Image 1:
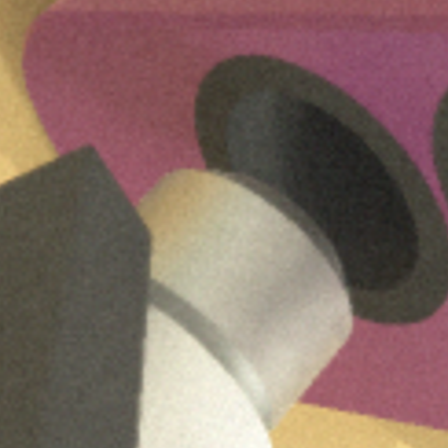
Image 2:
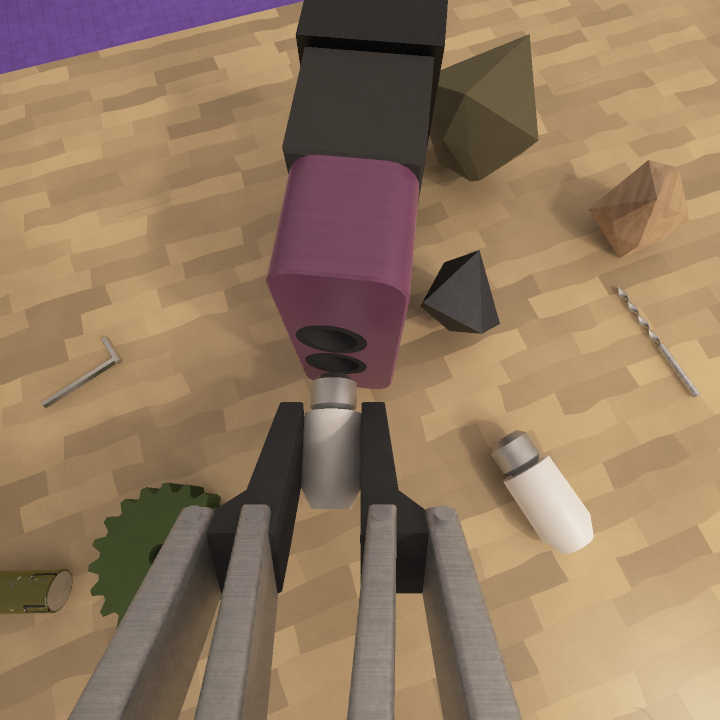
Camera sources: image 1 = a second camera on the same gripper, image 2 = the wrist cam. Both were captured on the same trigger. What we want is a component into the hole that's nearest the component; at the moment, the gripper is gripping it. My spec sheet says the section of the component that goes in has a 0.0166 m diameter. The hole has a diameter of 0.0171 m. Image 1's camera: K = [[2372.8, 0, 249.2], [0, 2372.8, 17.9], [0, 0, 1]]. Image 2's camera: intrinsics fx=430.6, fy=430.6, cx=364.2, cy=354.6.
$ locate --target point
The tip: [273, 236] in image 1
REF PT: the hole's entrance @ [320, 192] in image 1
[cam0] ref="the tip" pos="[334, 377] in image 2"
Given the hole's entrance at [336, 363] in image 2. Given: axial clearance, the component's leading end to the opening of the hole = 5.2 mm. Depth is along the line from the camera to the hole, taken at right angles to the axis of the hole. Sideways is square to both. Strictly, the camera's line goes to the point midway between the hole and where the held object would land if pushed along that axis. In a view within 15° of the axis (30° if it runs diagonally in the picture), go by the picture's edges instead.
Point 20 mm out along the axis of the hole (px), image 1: [128, 371]
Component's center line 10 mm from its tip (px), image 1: [184, 338]
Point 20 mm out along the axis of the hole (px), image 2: [328, 416]
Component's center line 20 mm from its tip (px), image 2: [332, 431]
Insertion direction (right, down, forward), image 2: [0.11, -0.94, 0.34]
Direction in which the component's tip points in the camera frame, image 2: [0.00, -0.94, 0.33]
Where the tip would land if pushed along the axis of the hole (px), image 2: [336, 363]
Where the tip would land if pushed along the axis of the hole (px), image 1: [320, 192]
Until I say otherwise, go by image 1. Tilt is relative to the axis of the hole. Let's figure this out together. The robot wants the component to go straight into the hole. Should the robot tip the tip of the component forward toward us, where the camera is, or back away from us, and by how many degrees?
Back away from us, 3.5 degrees.
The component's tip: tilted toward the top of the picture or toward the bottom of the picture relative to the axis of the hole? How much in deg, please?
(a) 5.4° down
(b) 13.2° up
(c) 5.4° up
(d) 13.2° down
c
